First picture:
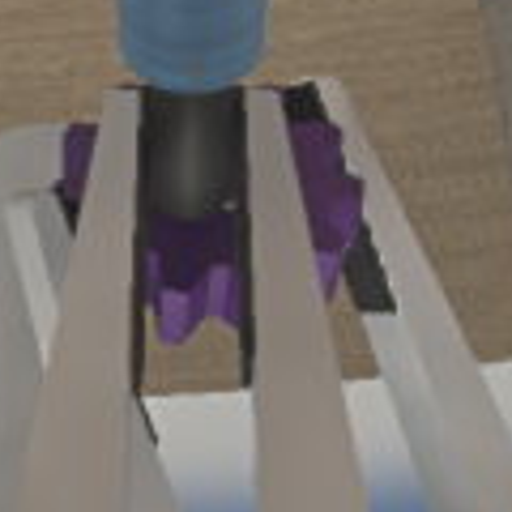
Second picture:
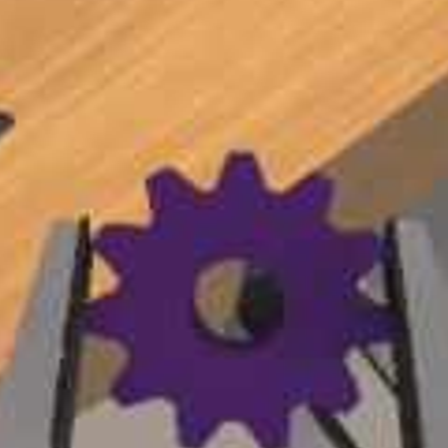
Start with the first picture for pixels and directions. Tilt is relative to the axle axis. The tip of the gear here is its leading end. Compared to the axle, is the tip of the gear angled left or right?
Right.
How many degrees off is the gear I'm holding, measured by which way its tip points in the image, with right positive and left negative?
4°
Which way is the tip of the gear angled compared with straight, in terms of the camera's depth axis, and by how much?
Away from the camera, 3°
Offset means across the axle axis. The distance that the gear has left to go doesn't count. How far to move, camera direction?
4.0 mm toward the camera.
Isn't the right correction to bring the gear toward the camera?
Yes
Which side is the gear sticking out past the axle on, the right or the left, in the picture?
right
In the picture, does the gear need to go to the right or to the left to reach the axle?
It needs to go to the left.
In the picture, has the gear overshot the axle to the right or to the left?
It has overshot to the right.
